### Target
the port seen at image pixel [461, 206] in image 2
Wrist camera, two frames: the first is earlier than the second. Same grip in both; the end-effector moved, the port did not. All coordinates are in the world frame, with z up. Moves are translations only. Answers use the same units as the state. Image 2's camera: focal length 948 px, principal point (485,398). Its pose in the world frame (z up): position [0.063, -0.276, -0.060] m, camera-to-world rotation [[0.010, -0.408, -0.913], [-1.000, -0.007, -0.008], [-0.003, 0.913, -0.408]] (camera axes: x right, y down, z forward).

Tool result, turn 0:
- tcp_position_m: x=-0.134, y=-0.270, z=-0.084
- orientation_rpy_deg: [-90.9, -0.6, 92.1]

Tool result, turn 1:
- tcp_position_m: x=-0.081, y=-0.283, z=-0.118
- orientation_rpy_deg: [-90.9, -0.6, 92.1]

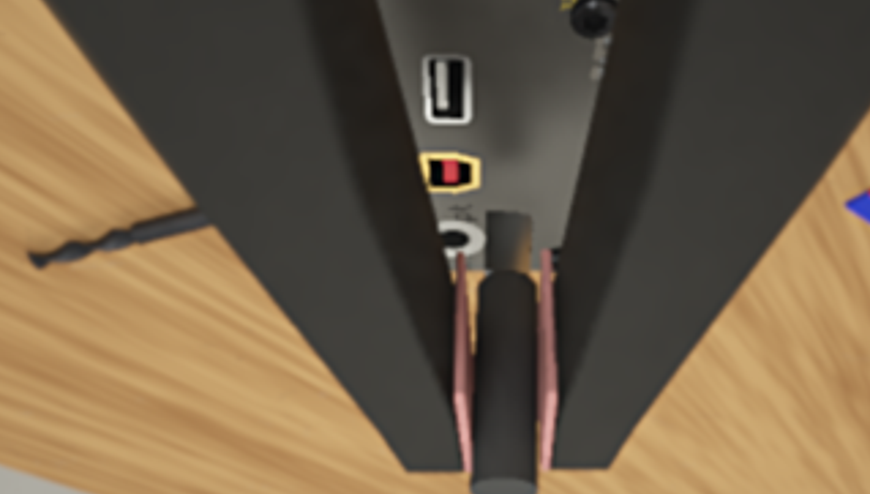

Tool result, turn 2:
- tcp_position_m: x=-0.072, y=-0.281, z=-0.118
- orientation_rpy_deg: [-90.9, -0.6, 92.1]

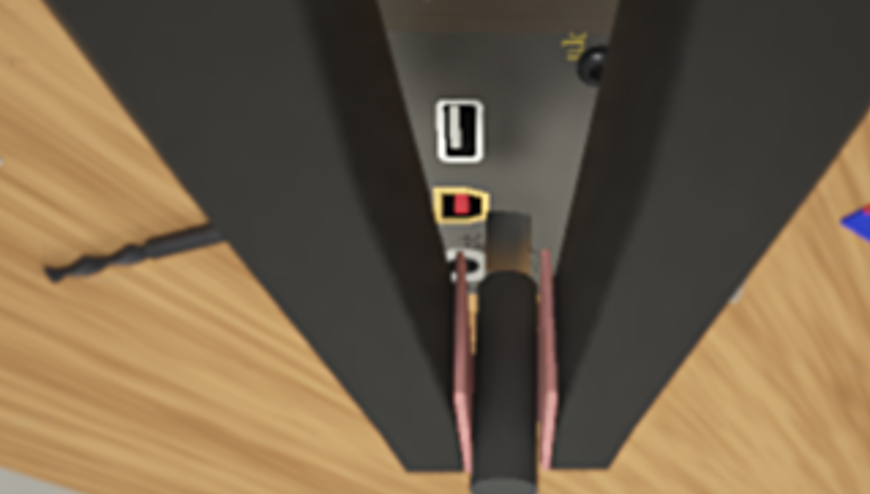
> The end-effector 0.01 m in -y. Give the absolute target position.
x=-0.072, y=-0.291, z=-0.118
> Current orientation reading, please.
[-90.9, -0.6, 92.1]
